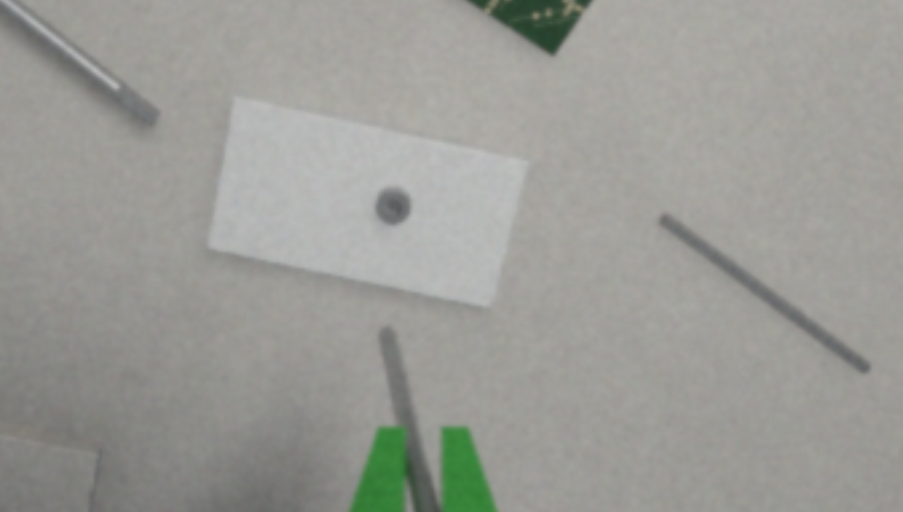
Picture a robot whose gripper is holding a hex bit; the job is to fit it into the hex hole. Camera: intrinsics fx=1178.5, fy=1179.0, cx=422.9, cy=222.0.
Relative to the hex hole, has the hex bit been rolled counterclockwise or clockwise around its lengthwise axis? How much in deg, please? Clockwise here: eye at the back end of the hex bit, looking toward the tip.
Unclear from this view: probably between 21° clockwise and 24° counterclockwise. I'd look again from closer, or from another side.

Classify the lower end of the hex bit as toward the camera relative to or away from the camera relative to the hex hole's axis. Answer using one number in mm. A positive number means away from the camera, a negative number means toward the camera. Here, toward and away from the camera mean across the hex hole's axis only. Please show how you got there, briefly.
Tip at x=387, y=333, hex hole at x=393, y=208
Gap along the axis ≈ 63.4 mm
Pushed straight in, it lands at x=396, y=213
Its miss has a component of 5.4 px away from the camera
Scale that way ≈ 4.36 px/mm
Offset = 5.4 / 4.36 = 1.2 mm
So: 1.2

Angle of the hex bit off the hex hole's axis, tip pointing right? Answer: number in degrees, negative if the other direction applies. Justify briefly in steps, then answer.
Tip at x=387, y=333
50 mm back along its center line: x=422, y=490
If it were straight, that would be at x=376, y=495
The difference has a component of 45.4 px right
At about 7.88 px/mm, that's 45.4 / 7.88 = 5.8 mm
Its back end leans asin(5.8 / 50) = 7° that way, so its tip points left
So: -7
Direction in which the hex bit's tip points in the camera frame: [-0.12, -0.31, 0.94]
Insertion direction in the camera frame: [0.00, -0.32, 0.95]
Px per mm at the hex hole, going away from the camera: 4.4
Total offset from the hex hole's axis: 1.5 mm
